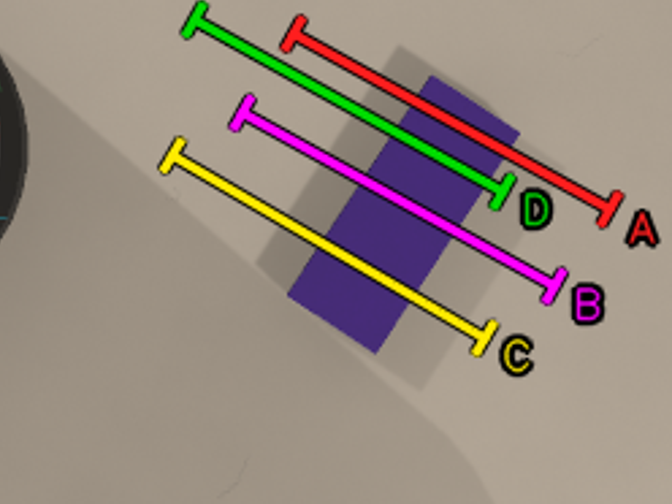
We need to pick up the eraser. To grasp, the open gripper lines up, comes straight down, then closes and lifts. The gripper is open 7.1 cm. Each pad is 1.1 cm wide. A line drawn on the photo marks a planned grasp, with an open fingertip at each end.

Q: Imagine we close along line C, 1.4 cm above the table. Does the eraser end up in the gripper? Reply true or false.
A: false
